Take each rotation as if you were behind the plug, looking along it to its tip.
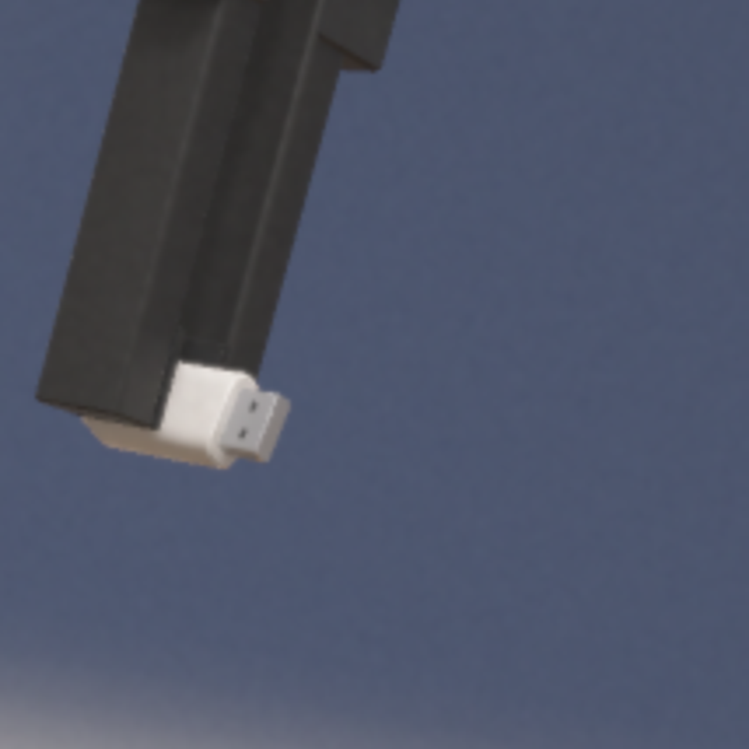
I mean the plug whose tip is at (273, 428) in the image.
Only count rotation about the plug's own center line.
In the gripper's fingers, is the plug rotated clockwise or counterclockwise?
counterclockwise
